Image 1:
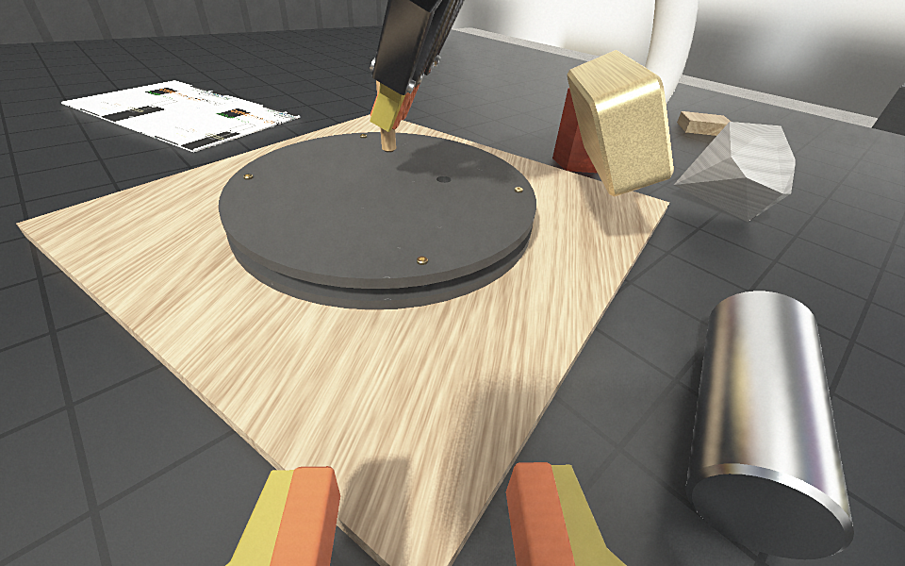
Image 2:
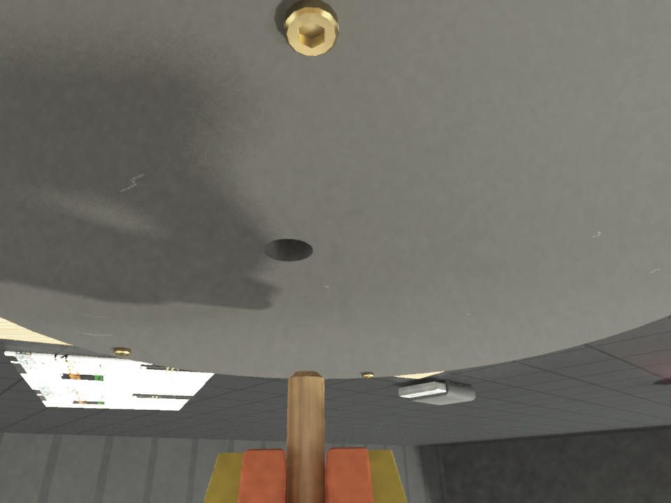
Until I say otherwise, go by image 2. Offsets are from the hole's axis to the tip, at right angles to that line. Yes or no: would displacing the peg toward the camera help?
Yes
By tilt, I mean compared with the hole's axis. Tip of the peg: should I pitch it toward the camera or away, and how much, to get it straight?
Away, 2°
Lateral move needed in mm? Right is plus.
-3.1 mm
